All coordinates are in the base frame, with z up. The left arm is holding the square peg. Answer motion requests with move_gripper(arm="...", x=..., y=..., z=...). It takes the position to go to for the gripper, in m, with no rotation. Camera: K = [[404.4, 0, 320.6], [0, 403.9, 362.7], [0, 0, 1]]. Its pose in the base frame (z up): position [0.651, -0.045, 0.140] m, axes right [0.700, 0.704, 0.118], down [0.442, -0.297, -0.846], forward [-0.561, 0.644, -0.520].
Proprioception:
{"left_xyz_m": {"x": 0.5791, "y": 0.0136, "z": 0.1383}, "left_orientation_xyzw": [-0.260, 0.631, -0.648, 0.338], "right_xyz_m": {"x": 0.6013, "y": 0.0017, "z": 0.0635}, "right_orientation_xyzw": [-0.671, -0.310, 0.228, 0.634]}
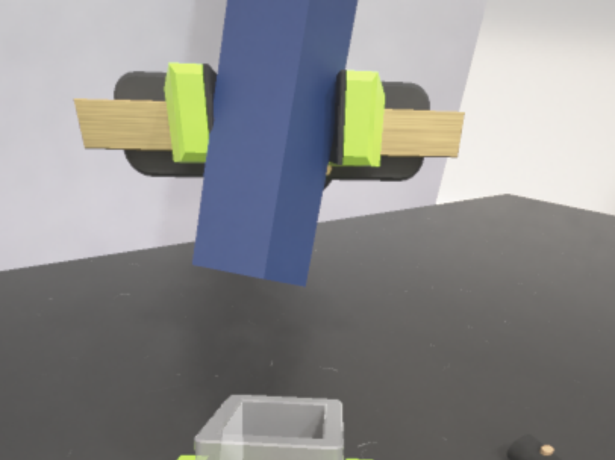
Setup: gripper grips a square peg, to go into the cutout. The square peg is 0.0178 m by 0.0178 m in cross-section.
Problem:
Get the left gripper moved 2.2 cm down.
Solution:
move_gripper(arm="left", x=0.5791, y=0.0136, z=0.1163)
